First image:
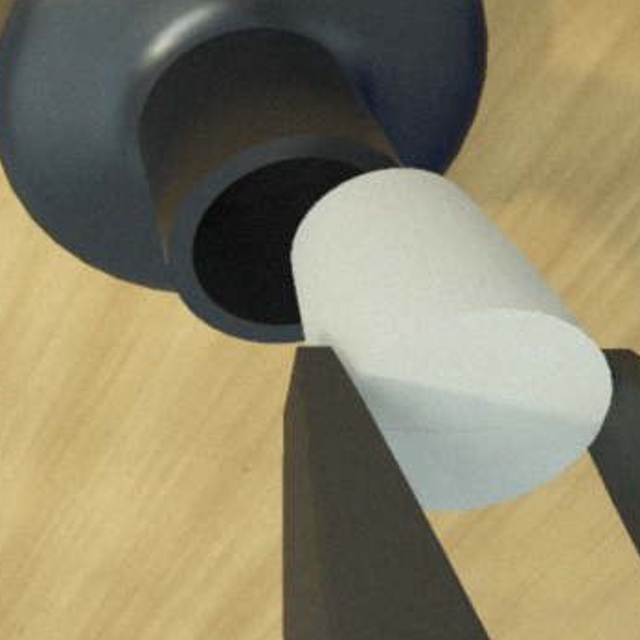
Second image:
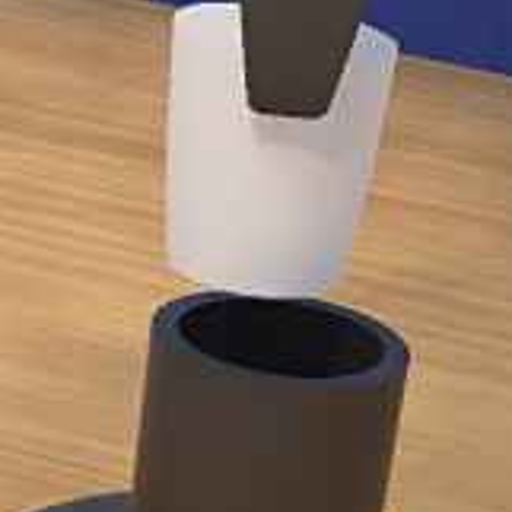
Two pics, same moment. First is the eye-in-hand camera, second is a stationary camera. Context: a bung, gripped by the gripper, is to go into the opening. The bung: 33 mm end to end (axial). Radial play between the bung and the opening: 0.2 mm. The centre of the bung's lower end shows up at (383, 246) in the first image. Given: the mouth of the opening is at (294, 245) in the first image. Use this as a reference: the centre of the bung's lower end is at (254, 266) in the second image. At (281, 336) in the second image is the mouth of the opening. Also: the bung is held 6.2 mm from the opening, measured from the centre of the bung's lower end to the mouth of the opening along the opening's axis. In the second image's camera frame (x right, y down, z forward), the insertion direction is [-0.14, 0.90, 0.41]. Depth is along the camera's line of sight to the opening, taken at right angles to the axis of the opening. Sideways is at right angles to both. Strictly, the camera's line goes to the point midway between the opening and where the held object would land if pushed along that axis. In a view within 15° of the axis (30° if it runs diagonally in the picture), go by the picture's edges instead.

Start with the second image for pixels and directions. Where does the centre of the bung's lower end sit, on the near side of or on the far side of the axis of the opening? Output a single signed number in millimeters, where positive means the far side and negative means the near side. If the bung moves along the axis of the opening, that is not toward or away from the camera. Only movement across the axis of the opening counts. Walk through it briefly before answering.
The second image: leading end at (254, 266), opening at (281, 336)
The first image: leading end at (383, 246), opening at (294, 245)
Let g be the gap along the axis, d the offset away from the second image's camera, and s the offset to the right in the second image
s ≈ -5.1 mm
In the second image it looks 9.2 mm out along the axis: 0.94 g + 0.35 d = 9.2
In the first image it looks 10.8 mm across the axis (right is positive): 0.85 d - 0.53 s = 10.8
Solving: g = 6.2 mm, d = 9.5 mm
Answer: 9.5
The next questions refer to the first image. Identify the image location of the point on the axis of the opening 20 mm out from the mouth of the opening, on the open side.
(330, 335)
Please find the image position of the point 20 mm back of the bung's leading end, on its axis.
(432, 341)
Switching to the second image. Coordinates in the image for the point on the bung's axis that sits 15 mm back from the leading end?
(268, 162)
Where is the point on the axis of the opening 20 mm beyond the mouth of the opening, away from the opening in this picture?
(301, 196)
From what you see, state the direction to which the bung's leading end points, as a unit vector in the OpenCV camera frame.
[-0.14, 0.90, 0.41]
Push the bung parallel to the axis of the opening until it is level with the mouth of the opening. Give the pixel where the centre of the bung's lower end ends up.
(248, 307)
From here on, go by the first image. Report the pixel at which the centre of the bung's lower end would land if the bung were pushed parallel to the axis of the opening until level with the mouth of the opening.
(370, 221)
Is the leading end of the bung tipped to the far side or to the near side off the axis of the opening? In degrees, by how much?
0°
